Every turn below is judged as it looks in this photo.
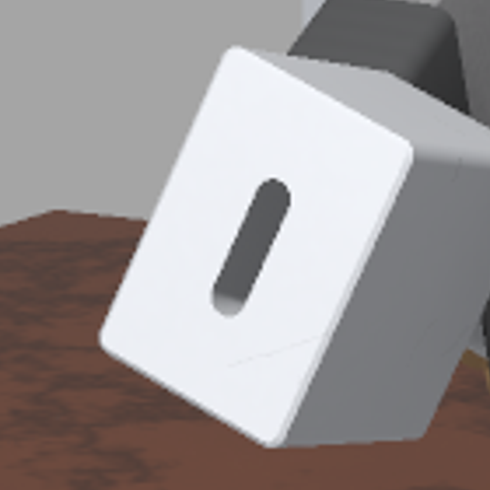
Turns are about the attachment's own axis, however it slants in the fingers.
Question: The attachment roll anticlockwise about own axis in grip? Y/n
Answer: No

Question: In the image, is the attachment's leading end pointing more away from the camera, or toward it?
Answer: Toward
